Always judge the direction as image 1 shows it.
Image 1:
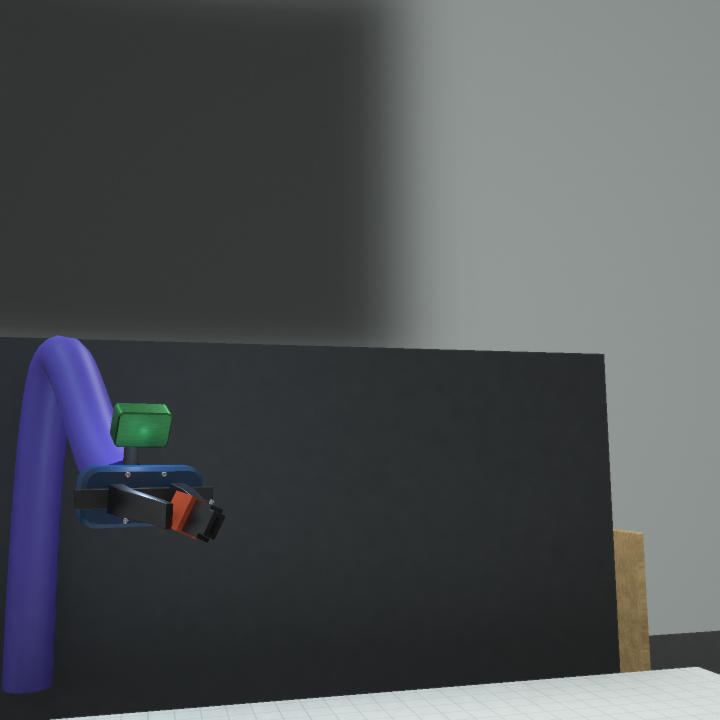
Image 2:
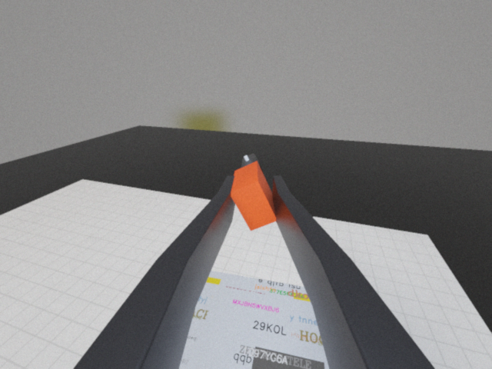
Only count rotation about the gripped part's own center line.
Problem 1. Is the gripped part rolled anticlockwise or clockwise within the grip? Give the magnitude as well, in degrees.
25 deg clockwise
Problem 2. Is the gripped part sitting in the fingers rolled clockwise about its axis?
yes
